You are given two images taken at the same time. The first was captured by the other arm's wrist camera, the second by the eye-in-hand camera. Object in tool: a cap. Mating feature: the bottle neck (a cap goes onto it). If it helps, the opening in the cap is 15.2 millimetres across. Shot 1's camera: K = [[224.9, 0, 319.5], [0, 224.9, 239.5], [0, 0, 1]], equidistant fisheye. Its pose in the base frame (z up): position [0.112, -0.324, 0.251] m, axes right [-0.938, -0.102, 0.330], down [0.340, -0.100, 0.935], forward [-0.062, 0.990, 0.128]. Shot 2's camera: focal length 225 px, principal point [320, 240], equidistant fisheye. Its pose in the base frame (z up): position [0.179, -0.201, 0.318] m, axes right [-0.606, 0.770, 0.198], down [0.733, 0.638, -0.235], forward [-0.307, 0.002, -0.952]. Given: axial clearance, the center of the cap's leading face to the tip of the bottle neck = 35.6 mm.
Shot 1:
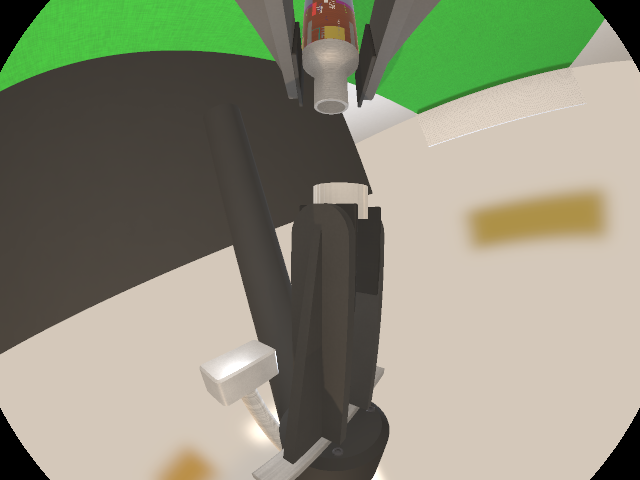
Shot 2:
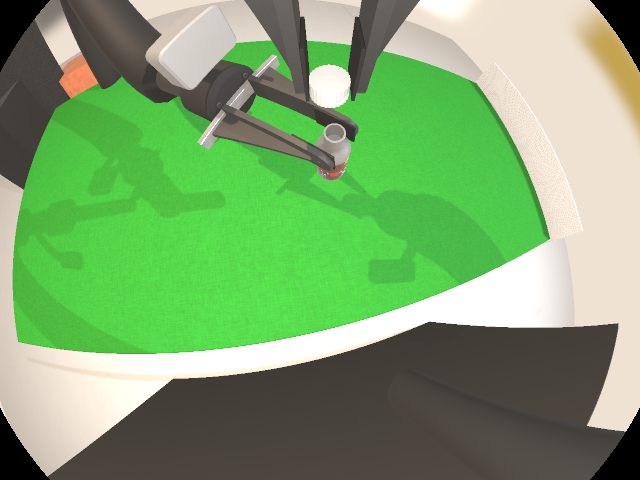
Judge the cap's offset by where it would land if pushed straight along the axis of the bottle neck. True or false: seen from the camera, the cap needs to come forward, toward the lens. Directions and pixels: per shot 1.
False
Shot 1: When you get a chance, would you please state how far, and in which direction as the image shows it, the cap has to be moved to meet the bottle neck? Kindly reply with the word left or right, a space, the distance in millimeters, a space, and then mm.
left 3.4 mm
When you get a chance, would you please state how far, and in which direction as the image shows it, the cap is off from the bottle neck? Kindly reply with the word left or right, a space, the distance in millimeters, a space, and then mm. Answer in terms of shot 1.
right 3.4 mm
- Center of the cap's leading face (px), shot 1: [340, 186]
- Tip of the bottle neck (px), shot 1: [331, 107]
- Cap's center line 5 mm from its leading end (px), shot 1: [340, 200]
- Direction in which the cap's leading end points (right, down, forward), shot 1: [0.00, -0.99, -0.10]
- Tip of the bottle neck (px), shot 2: [334, 132]
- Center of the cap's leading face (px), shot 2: [329, 92]
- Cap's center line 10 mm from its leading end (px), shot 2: [329, 81]
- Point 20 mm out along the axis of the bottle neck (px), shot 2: [336, 117]
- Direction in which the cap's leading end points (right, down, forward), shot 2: [0.02, -0.02, 1.00]
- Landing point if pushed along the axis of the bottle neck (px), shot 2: [328, 124]
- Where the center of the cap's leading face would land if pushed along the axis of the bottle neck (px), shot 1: [339, 99]
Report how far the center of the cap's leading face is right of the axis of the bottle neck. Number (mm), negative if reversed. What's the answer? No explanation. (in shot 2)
-4.6
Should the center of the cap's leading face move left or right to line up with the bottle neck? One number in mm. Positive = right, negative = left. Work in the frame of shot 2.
4.6
